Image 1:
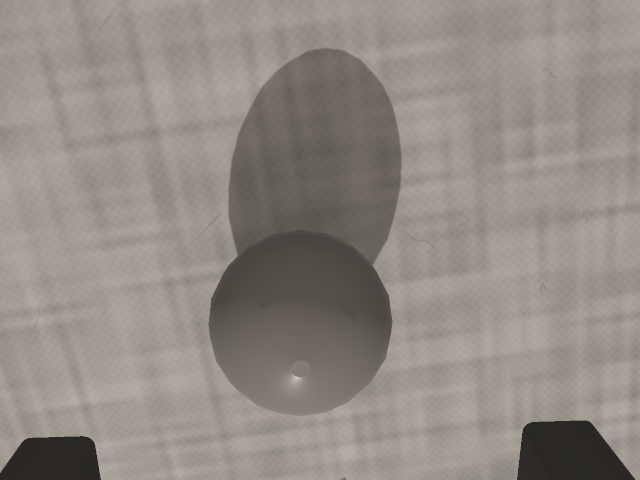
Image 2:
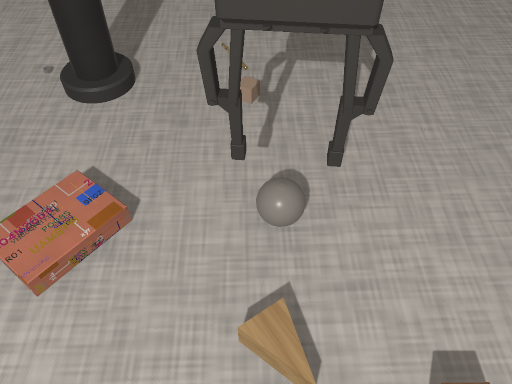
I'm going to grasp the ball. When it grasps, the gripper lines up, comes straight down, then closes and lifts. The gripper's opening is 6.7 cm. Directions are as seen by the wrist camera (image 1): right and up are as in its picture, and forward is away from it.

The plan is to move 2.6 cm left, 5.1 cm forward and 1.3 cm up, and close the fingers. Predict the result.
A finger hits the ball on the way in.

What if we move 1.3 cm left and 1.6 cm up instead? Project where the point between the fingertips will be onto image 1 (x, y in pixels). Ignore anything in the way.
(227, 363)

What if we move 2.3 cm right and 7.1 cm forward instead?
(395, 366)
